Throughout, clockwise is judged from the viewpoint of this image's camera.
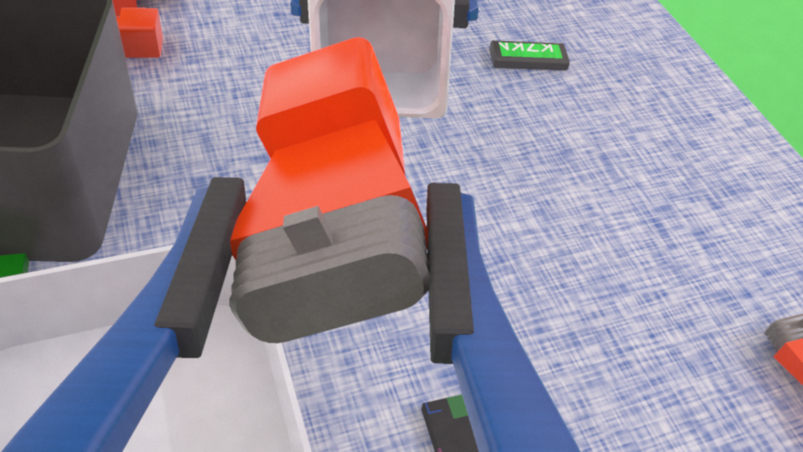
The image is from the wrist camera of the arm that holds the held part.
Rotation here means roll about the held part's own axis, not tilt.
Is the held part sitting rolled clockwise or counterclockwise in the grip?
Counterclockwise
